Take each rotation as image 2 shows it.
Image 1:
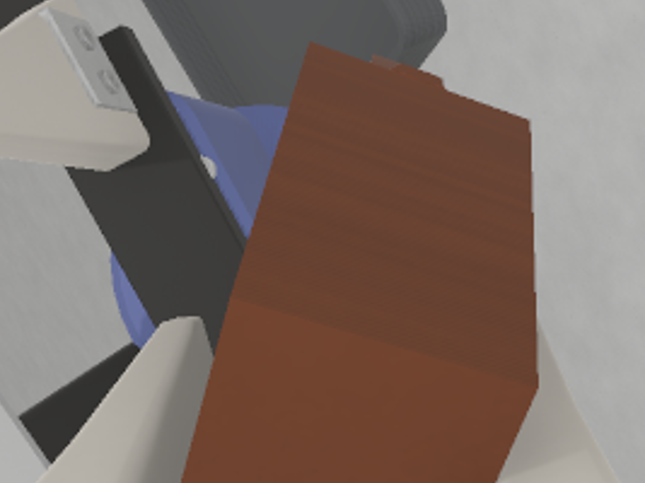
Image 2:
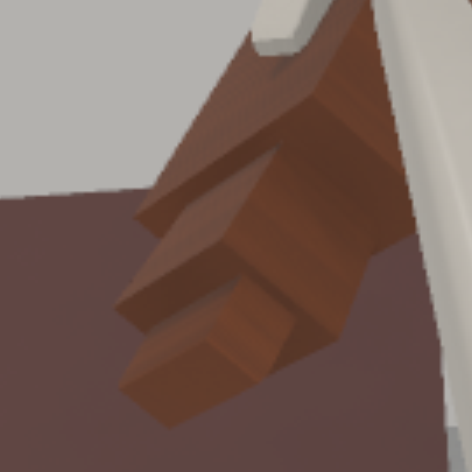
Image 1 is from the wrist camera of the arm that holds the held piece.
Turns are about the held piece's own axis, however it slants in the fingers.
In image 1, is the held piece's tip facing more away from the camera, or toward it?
Away
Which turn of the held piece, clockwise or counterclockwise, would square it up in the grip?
Clockwise
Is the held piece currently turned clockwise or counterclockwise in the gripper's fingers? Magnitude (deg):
Counterclockwise, 25°
